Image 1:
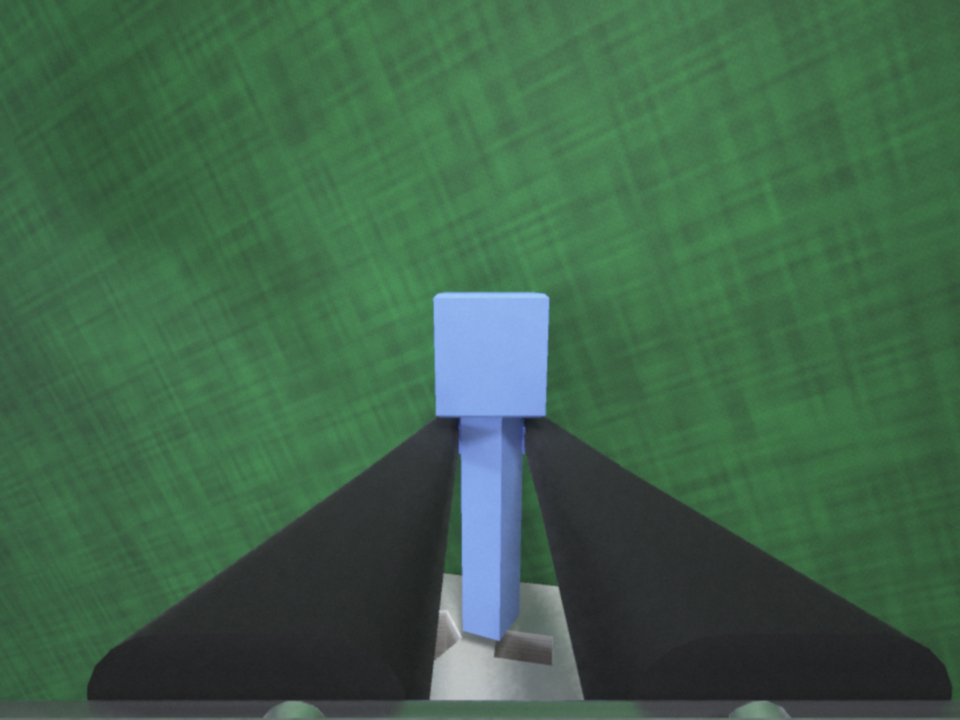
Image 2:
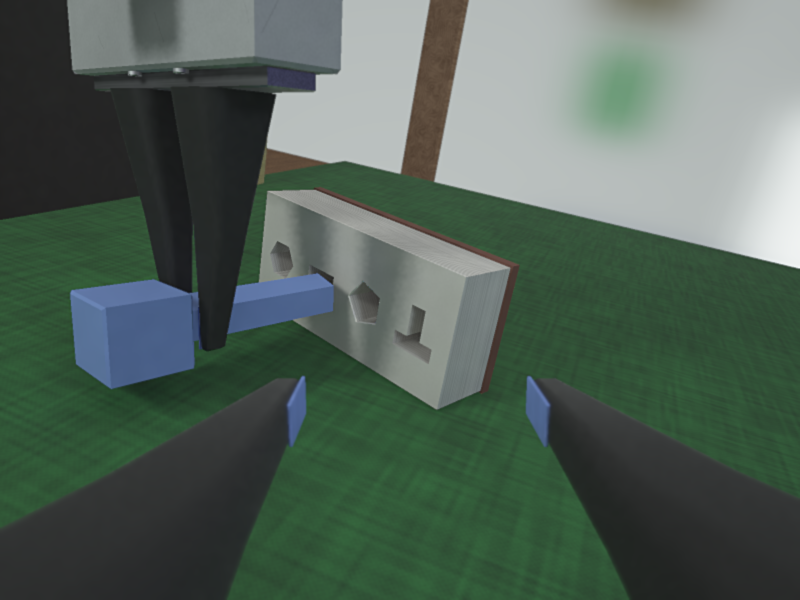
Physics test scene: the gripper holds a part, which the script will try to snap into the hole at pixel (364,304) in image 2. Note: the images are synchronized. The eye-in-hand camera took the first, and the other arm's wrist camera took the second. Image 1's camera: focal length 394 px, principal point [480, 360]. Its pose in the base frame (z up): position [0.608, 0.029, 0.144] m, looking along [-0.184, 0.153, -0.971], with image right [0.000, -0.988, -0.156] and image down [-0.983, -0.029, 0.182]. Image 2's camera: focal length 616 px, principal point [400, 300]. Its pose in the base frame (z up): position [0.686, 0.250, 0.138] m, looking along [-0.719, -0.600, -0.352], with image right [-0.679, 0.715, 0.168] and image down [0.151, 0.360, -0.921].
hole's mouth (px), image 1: [430, 633]
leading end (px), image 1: [488, 615]
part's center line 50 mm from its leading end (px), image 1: [489, 478]
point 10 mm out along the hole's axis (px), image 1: [429, 608]
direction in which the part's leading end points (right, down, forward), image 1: [0.00, 0.98, 0.18]
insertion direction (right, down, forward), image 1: [0.00, 0.98, 0.18]
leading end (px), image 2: [321, 294]
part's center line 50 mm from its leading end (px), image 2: [230, 311]
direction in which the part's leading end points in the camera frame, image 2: [0.68, -0.15, 0.72]
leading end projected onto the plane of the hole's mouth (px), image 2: [335, 292]
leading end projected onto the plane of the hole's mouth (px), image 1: [488, 637]
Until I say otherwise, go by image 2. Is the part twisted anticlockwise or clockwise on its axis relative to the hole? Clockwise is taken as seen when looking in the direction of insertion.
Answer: anticlockwise
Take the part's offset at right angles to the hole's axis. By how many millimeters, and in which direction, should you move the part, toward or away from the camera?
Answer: 18 mm toward the camera
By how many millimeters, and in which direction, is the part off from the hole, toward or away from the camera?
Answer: 18 mm away from the camera
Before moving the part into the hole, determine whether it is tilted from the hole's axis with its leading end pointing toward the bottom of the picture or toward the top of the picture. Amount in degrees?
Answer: 0 deg
